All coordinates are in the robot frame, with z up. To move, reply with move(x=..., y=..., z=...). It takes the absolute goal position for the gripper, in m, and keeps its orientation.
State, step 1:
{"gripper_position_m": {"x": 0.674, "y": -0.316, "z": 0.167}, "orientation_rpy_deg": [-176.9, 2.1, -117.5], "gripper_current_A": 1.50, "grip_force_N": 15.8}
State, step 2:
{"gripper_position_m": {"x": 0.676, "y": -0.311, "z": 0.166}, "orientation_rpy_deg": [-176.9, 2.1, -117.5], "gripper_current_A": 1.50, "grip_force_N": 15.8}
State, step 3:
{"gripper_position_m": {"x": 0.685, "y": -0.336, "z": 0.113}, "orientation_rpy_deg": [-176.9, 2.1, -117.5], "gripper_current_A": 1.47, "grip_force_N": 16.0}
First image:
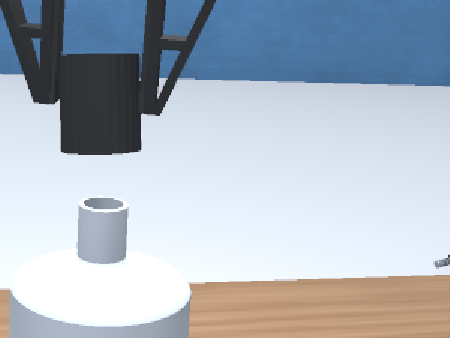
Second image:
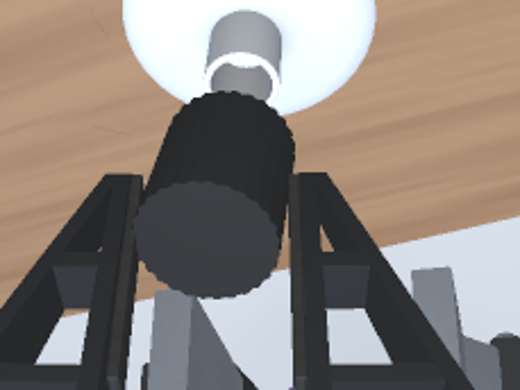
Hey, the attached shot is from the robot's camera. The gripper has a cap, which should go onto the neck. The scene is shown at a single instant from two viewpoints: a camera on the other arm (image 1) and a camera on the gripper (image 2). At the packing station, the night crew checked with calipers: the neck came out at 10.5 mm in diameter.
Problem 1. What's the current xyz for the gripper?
{"x": 0.685, "y": -0.336, "z": 0.113}

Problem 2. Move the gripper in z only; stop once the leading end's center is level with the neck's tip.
move(x=0.685, y=-0.336, z=0.101)

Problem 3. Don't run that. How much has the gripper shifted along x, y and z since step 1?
{"x": 0.011, "y": -0.020, "z": -0.054}
